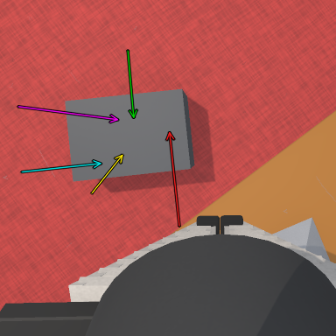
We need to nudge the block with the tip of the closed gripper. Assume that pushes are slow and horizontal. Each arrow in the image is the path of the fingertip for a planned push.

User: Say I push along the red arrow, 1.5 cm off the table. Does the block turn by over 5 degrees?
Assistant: Yes
